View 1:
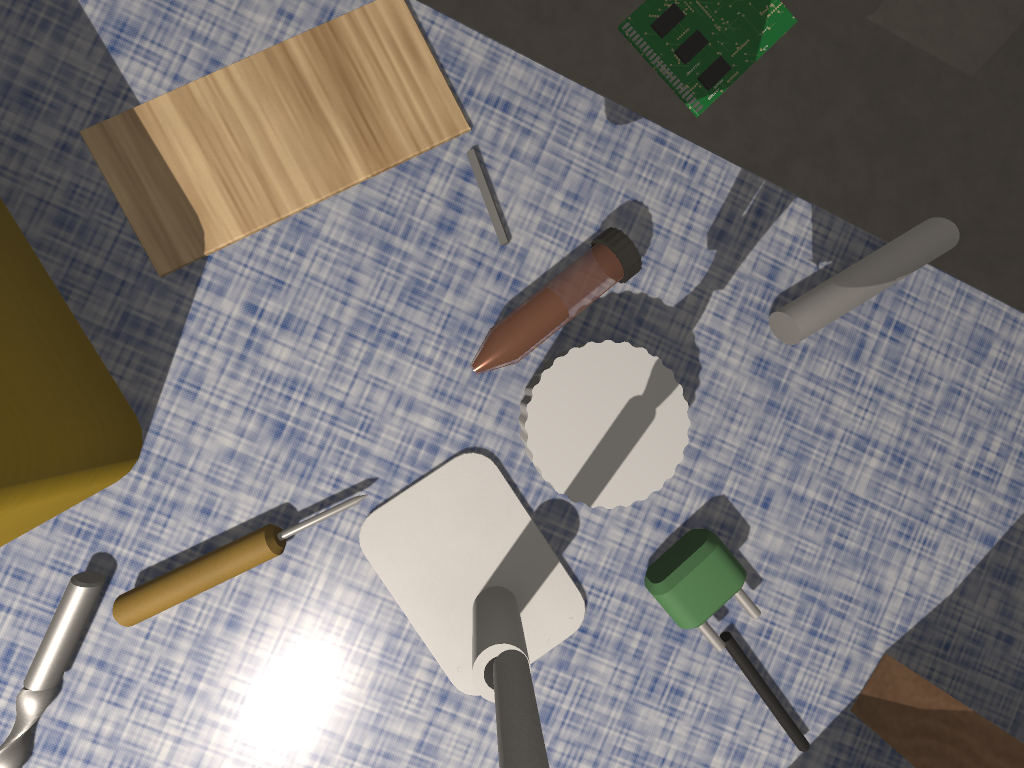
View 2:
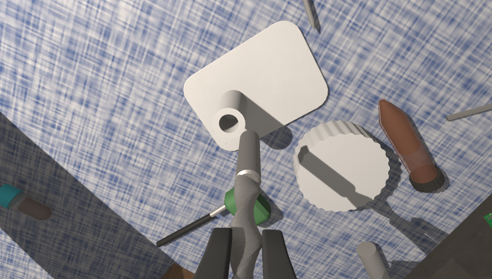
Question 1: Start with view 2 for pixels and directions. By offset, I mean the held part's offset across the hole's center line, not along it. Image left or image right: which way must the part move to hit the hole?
Image left
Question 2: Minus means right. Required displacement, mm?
12 mm
